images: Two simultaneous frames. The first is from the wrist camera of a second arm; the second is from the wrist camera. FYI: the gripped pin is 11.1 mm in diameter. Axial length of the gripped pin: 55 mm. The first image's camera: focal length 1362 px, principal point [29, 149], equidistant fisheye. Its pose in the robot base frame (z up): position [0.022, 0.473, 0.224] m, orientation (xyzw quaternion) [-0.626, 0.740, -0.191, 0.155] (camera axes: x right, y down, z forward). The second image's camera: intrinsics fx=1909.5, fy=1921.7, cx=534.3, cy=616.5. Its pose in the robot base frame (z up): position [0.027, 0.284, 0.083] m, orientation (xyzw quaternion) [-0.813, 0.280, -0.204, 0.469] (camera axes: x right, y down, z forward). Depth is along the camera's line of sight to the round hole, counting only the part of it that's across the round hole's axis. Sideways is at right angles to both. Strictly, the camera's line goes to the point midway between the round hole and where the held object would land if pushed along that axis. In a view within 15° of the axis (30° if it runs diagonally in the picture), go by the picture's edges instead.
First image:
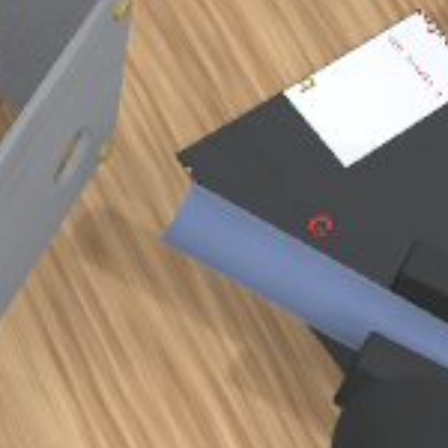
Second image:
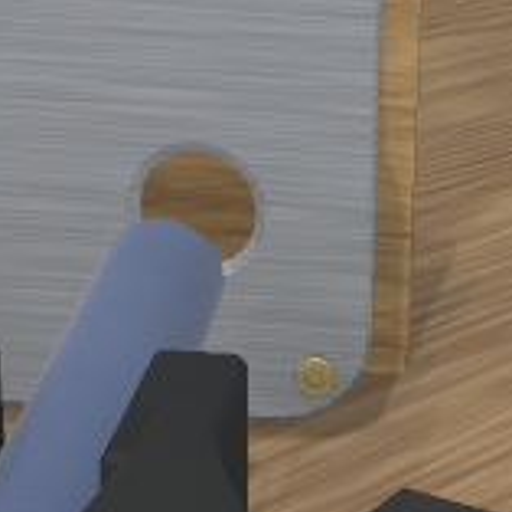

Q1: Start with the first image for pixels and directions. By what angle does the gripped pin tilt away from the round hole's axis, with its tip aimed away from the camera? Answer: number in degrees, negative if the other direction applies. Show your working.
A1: If it were straight, the gripped pin would be seen about 83° from end-on
It's seen about 86° from end-on
Its tail end leans 86 - 83 = 3° away from the camera, so its tip points toward the camera
=> -3
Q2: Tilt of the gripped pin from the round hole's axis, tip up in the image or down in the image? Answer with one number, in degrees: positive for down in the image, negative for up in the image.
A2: -2
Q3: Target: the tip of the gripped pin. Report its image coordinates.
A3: [179, 212]
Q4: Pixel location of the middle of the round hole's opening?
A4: [72, 157]
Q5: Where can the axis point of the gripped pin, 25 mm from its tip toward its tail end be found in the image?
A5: [312, 287]
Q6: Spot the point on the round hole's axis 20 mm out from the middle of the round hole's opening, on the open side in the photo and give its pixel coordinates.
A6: [178, 213]
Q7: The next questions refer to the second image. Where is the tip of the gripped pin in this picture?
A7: [163, 277]
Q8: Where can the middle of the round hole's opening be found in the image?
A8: [196, 212]
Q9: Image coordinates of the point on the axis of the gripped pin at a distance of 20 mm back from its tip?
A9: [122, 370]
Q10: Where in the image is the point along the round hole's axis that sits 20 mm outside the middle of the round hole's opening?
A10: [163, 276]
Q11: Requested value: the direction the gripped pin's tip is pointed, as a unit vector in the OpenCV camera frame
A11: [0.00, -0.53, 0.85]
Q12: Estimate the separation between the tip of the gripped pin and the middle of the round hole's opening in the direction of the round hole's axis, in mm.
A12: 20.0
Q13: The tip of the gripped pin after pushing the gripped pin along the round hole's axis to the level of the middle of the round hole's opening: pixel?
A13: [197, 212]
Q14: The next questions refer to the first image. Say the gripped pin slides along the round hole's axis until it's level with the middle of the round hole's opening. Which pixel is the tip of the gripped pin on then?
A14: [72, 157]
